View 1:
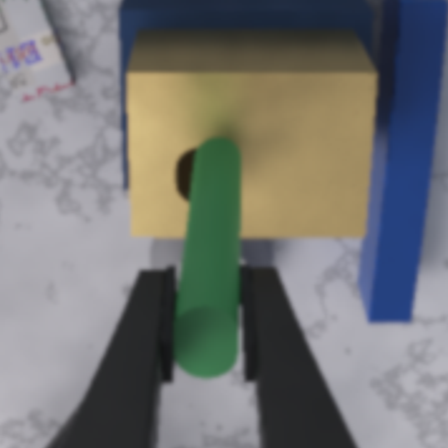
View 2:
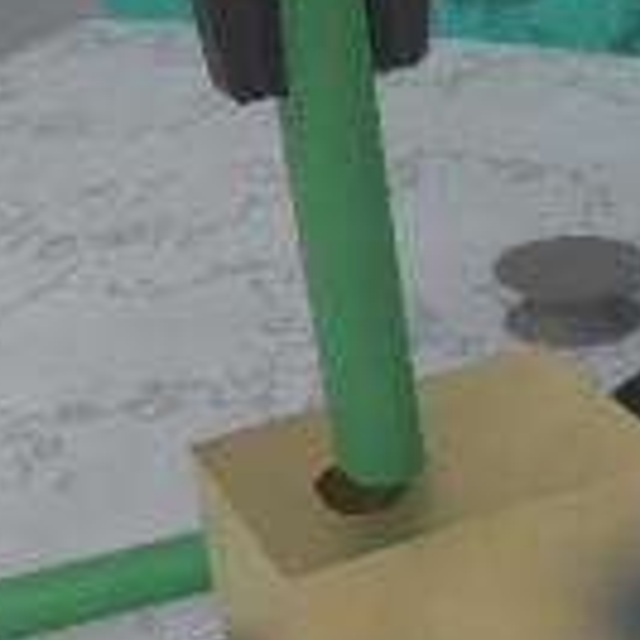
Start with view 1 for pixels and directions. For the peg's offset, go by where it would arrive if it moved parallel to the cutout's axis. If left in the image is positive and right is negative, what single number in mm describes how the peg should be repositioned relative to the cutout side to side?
+5.1 mm
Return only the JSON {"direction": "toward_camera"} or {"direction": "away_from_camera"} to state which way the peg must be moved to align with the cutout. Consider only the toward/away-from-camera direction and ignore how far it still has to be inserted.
{"direction": "away_from_camera"}
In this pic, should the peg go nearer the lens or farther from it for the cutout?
Farther
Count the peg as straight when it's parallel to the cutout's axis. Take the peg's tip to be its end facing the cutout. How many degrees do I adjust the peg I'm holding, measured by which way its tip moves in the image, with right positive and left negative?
-2°
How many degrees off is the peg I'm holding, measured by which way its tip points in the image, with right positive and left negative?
2°
